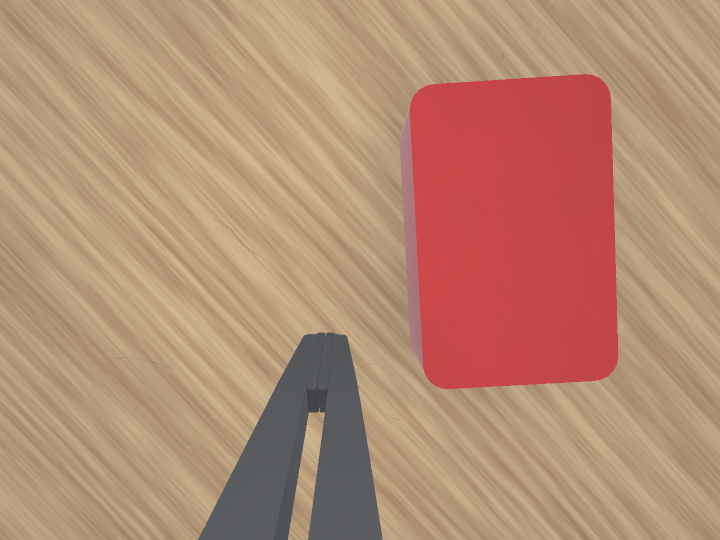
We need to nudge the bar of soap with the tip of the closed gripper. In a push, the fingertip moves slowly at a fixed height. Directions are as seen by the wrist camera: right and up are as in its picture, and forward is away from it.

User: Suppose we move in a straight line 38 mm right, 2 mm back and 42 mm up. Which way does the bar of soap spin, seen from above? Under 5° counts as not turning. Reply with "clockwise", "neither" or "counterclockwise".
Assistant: clockwise

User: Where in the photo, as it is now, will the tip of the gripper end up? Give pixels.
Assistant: [462, 195]

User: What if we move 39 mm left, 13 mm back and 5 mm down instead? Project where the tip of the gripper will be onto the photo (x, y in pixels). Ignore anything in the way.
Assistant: [163, 376]

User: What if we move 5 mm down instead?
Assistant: [326, 359]
